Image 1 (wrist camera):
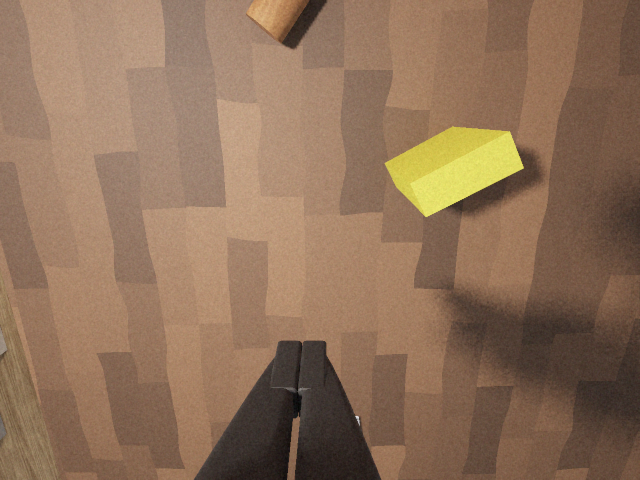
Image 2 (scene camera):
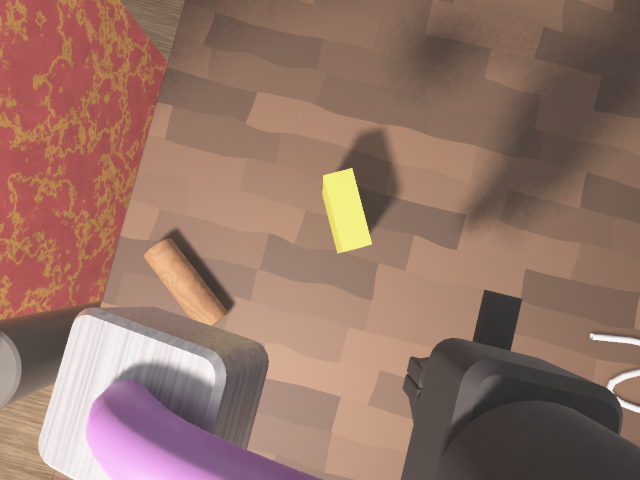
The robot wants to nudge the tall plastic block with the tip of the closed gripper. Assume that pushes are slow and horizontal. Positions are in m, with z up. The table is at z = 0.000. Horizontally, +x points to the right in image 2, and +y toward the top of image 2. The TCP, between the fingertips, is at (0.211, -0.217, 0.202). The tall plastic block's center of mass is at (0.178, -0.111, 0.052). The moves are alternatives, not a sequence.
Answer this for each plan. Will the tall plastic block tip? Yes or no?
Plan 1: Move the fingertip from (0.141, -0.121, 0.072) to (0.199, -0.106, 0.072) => Yes
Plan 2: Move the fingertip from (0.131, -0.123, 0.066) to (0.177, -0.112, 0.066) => Yes
